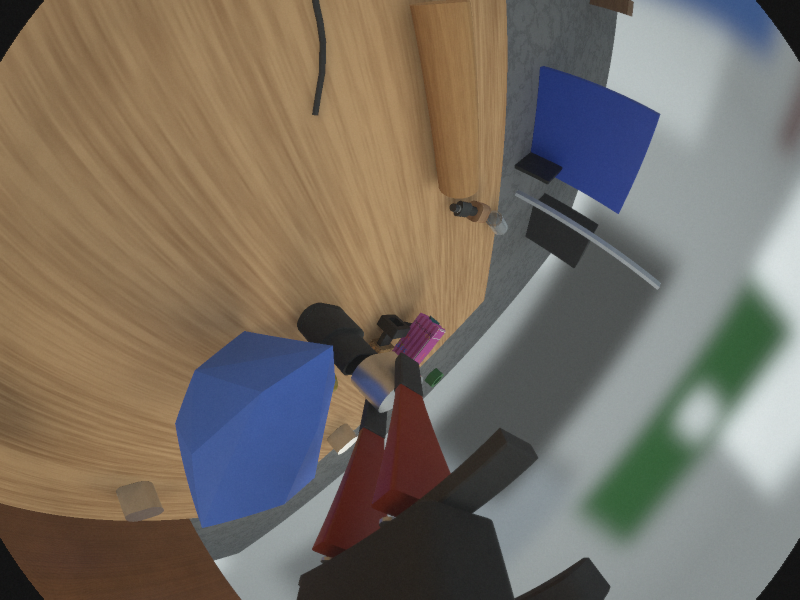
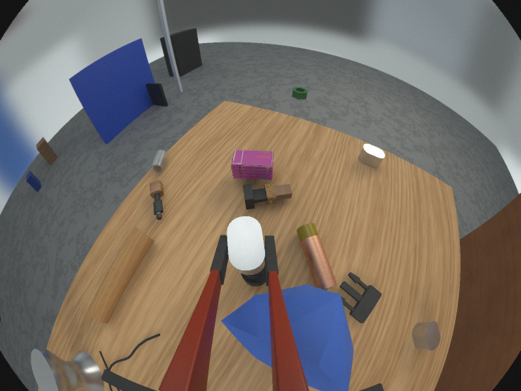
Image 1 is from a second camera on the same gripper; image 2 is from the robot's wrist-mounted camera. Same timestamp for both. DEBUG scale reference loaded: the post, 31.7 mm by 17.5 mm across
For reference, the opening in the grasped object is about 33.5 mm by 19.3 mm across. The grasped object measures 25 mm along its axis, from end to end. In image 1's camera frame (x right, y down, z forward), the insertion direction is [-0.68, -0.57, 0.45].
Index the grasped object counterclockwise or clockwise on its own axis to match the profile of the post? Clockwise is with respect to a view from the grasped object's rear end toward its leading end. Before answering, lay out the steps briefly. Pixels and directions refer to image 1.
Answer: Across its leading end, its midline runs from [366, 381] to [383, 352]
Matched to the post, that would run from [364, 381] to [384, 352]
So it's rolled about 7° counterclockwise
Answer: clockwise
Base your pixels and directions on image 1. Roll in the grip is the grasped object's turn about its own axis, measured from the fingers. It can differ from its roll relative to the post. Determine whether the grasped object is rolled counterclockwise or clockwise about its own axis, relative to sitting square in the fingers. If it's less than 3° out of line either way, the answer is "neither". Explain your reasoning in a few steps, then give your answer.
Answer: Across its leading end, its midline runs from [366, 381] to [383, 352]
Square in the fingers, that would run from [364, 381] to [384, 352]
So it's rolled about 7° counterclockwise
Answer: counterclockwise
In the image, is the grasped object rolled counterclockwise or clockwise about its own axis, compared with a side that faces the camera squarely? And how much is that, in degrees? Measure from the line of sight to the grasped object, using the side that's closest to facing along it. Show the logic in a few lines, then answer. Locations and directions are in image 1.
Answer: Across its leading end, its midline runs from [366, 381] to [383, 352]
Square to the camera, that would run from [360, 381] to [388, 353]
So it's rolled about 33° counterclockwise
Answer: 33° counterclockwise
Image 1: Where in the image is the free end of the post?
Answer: [361, 364]
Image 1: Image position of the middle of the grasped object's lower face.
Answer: [374, 367]
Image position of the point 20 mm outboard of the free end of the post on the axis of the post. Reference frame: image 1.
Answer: [383, 386]
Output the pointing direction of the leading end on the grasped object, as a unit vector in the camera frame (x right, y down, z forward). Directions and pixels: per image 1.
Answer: [-0.68, -0.55, 0.49]
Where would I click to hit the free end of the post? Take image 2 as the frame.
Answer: [253, 256]
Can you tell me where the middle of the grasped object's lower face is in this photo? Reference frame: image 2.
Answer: [248, 251]
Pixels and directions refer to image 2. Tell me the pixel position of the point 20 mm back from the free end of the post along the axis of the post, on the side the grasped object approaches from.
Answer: [252, 249]
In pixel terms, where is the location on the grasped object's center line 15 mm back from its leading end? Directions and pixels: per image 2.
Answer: [246, 246]
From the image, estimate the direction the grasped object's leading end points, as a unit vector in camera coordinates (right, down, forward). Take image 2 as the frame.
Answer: [0.04, 0.52, 0.86]
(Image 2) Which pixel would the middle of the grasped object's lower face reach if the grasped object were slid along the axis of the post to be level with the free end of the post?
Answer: [249, 253]
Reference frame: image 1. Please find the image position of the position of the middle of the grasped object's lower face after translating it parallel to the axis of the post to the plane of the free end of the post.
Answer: [367, 359]
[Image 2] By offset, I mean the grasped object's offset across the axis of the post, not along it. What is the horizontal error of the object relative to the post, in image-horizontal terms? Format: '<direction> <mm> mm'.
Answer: left 2.8 mm
